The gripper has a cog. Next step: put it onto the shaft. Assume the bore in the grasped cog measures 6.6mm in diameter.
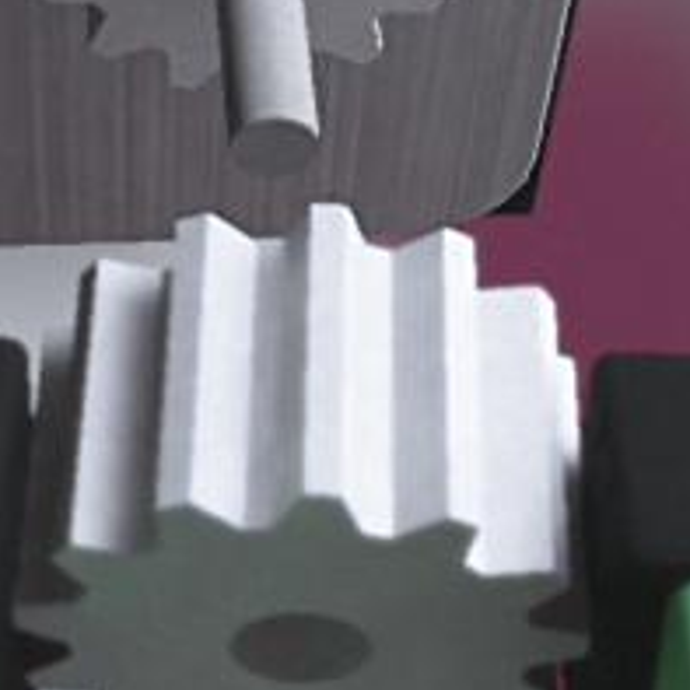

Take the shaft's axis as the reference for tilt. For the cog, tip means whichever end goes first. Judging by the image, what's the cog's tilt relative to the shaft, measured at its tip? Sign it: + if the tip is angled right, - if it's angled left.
6°

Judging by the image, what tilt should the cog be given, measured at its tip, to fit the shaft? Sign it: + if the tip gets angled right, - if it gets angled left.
-6°

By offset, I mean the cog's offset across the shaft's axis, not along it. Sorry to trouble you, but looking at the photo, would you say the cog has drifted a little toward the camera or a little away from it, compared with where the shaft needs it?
toward
